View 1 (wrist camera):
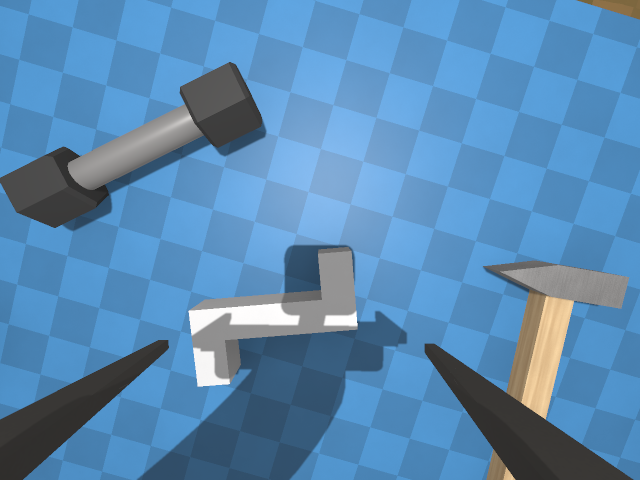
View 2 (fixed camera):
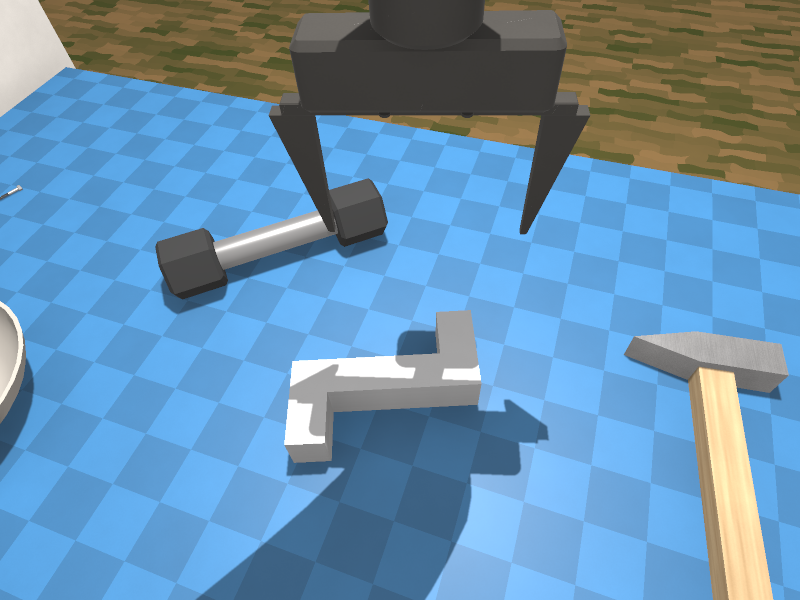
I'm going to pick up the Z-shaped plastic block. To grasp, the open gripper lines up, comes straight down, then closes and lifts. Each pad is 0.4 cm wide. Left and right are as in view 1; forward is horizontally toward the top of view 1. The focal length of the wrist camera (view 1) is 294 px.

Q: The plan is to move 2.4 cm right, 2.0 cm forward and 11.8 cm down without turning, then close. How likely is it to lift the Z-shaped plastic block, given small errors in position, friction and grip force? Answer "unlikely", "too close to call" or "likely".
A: likely

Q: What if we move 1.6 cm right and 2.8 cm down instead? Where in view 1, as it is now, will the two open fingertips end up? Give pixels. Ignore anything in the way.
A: [231, 319] and [438, 322]

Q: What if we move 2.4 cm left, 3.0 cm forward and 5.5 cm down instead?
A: [175, 252] and [350, 254]
